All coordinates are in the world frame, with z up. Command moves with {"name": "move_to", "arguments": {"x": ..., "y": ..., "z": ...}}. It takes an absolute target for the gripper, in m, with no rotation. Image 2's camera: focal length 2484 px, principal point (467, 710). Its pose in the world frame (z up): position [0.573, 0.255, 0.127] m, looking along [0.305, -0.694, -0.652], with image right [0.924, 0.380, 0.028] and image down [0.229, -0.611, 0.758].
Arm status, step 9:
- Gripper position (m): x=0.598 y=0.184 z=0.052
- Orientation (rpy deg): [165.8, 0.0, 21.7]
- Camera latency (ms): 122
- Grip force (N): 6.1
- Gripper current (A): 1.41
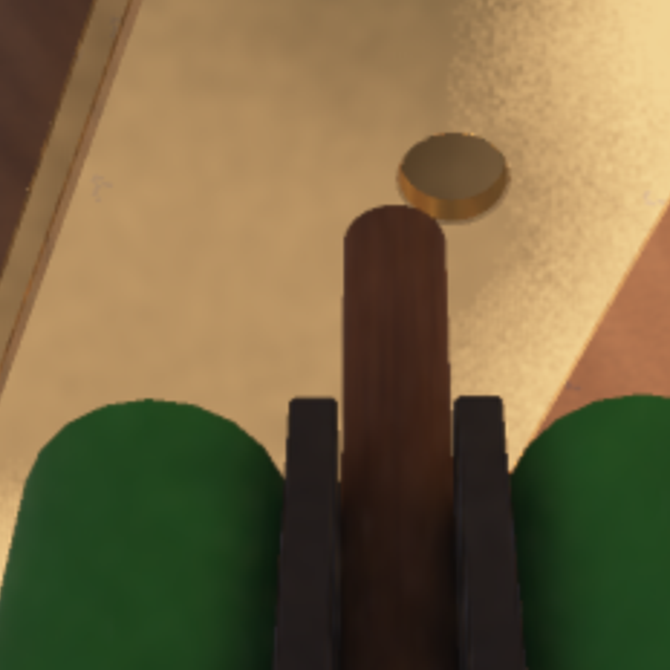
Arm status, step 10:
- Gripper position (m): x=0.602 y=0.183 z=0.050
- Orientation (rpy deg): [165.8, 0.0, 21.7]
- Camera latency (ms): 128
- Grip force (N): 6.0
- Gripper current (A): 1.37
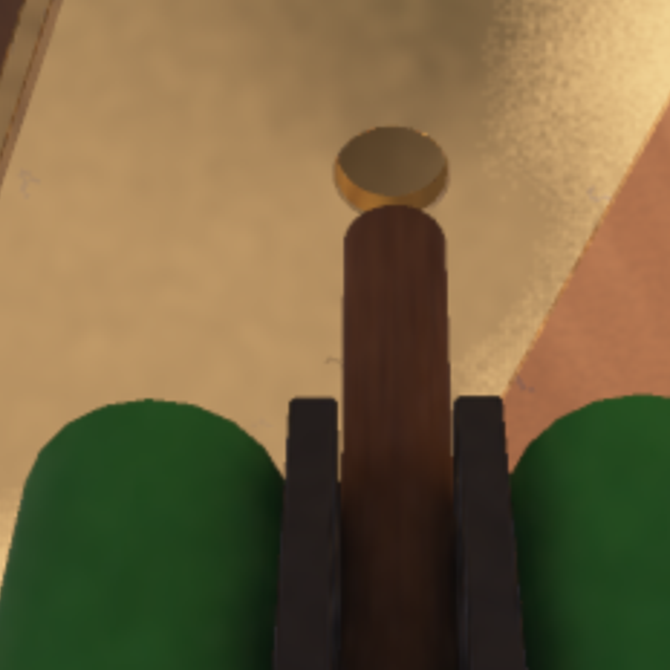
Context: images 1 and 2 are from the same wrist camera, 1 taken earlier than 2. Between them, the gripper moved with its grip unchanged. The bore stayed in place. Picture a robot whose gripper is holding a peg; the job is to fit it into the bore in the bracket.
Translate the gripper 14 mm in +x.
{"name": "move_to", "arguments": {"x": 0.616, "y": 0.183, "z": 0.050}}

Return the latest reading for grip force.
6.0 N

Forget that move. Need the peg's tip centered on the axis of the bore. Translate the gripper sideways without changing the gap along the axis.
{"name": "move_to", "arguments": {"x": 0.602, "y": 0.183, "z": 0.050}}
